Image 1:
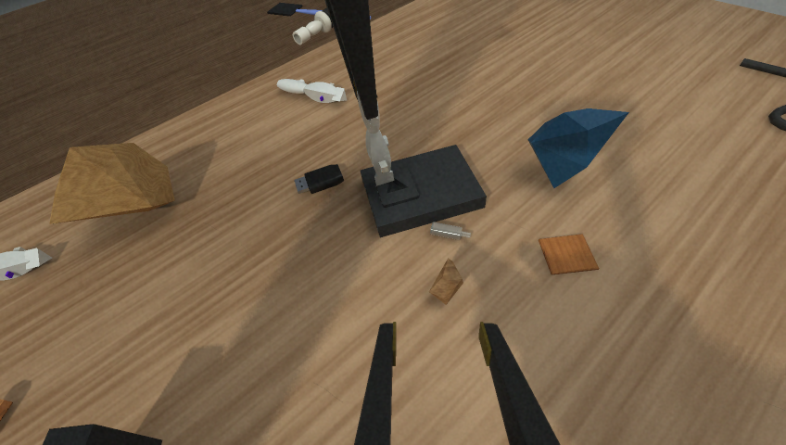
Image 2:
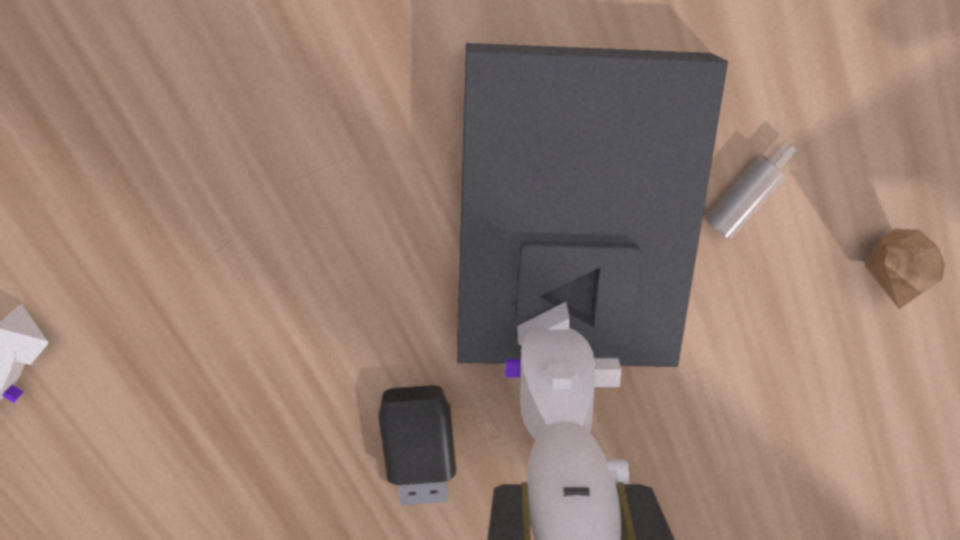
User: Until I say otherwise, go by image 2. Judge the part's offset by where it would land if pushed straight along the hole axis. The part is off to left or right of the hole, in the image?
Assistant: Left
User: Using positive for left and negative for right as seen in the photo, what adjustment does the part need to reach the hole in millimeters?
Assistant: -8.6 mm
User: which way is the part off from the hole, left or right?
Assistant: left
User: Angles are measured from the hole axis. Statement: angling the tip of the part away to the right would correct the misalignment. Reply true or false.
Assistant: false
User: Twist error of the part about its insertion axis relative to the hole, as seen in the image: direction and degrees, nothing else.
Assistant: counterclockwise 3°
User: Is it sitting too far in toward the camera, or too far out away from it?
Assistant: Too far out away from it
